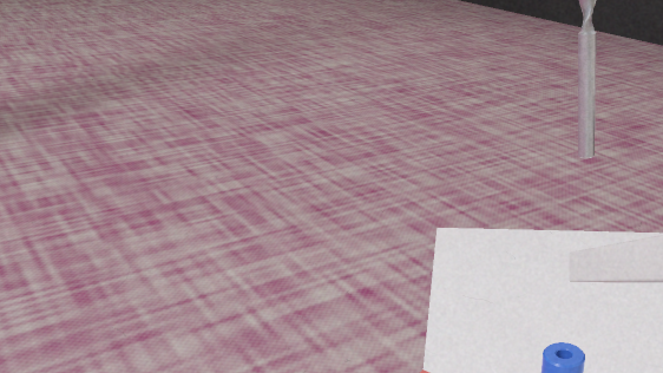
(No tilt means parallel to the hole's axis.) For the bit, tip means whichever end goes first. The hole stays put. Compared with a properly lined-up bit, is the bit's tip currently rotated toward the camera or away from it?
The tip is rotated 2° away from the camera.

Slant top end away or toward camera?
away

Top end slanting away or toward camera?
toward

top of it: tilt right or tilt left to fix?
right

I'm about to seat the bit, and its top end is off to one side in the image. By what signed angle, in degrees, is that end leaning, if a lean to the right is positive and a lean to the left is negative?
-6°
